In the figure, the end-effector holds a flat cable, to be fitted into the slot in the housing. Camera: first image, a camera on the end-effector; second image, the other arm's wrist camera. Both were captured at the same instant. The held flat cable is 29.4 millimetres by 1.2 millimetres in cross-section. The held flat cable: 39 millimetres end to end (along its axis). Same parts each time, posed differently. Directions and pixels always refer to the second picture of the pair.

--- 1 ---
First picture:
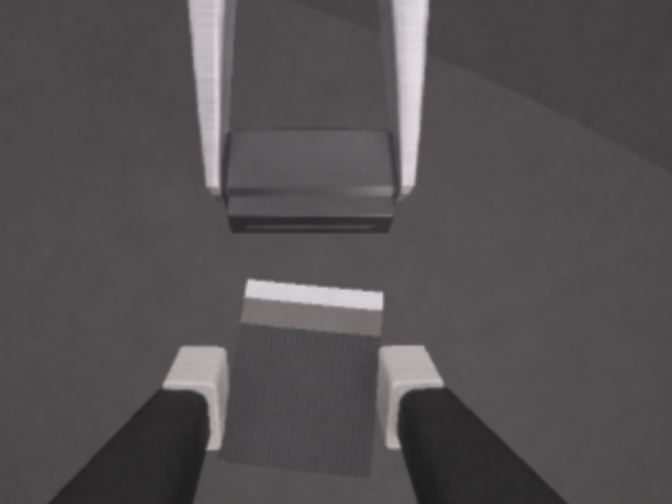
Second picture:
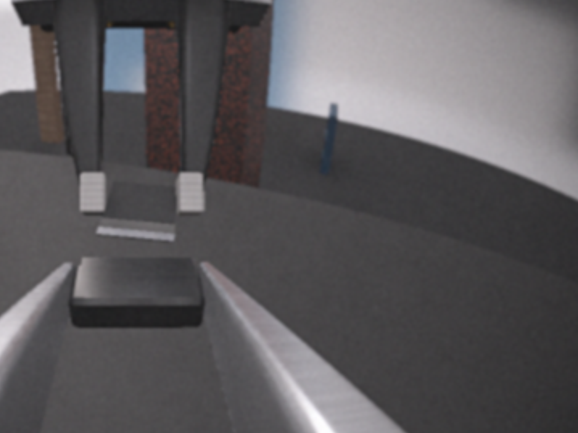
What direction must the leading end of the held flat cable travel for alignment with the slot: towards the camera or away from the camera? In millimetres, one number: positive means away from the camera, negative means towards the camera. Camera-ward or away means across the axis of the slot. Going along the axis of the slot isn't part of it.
2
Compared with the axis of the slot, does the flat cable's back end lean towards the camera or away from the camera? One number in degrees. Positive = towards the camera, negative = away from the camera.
6
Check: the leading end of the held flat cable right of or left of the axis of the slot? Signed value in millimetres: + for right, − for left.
-1
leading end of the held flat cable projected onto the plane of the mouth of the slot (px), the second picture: [134, 263]

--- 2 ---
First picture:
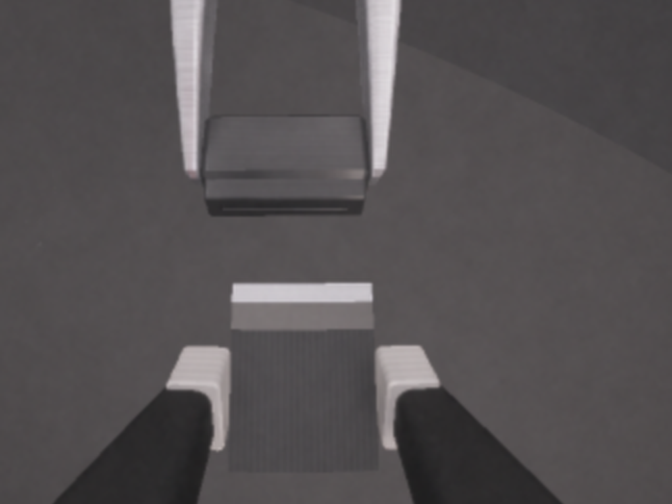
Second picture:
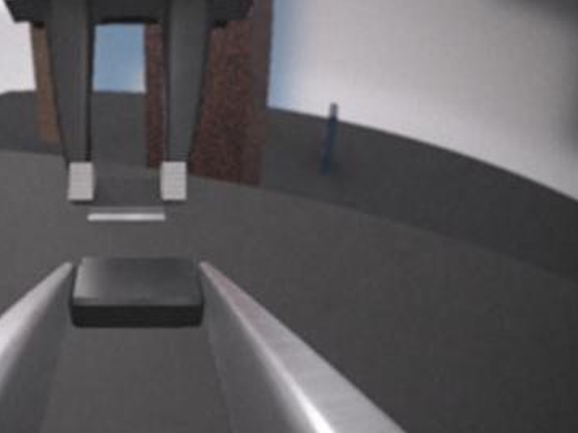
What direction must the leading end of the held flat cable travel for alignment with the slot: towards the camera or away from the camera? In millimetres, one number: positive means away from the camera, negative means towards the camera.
6
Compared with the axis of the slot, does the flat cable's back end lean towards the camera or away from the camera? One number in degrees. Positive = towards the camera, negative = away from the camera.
0
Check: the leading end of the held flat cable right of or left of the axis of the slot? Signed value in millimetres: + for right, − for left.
-4
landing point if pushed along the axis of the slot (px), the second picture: [125, 253]
